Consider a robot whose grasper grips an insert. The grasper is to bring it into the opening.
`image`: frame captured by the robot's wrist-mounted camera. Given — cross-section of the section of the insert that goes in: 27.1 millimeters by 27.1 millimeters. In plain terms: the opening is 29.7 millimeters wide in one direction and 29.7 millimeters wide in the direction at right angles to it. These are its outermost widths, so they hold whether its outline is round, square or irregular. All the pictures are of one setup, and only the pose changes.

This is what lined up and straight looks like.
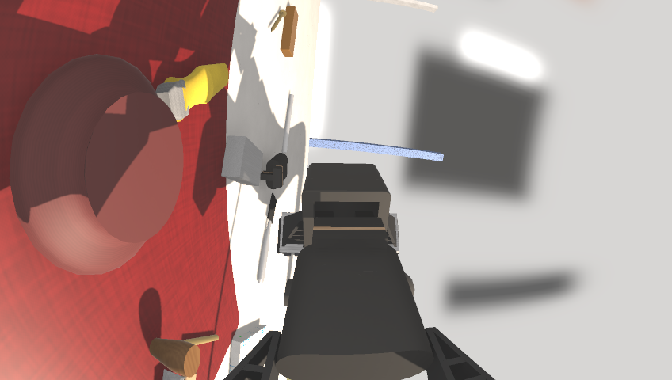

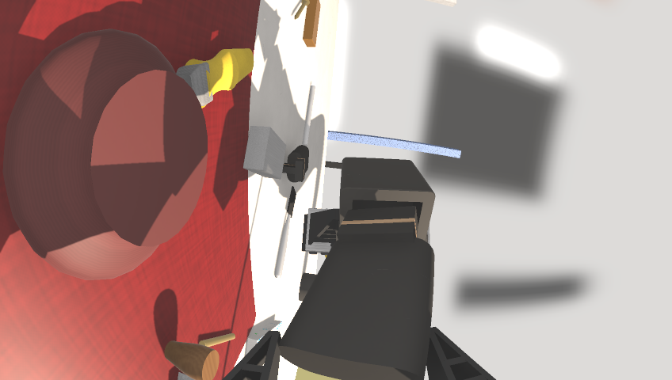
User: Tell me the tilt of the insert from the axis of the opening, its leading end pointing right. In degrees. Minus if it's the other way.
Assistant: 17
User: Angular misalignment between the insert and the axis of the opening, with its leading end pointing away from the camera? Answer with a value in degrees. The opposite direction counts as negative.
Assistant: -2
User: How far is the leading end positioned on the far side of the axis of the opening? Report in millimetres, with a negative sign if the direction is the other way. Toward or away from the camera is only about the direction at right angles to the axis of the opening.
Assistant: -1.8
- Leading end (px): (386, 233)
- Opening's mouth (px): (384, 231)
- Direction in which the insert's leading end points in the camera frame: [0.35, -0.52, 0.78]
